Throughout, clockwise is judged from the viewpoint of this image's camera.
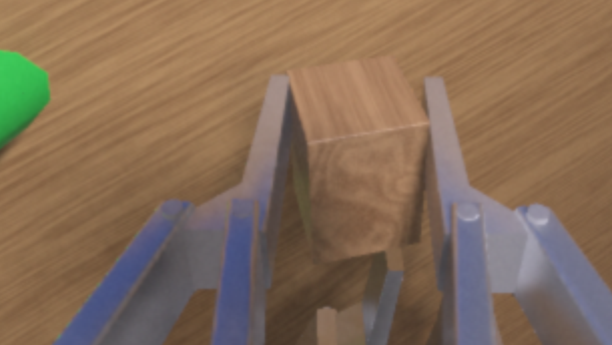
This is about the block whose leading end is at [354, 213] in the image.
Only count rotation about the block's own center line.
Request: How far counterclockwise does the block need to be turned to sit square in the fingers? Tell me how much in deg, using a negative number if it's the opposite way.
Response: -15
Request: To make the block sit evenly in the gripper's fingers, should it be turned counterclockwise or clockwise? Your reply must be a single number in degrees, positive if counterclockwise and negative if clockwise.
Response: -15
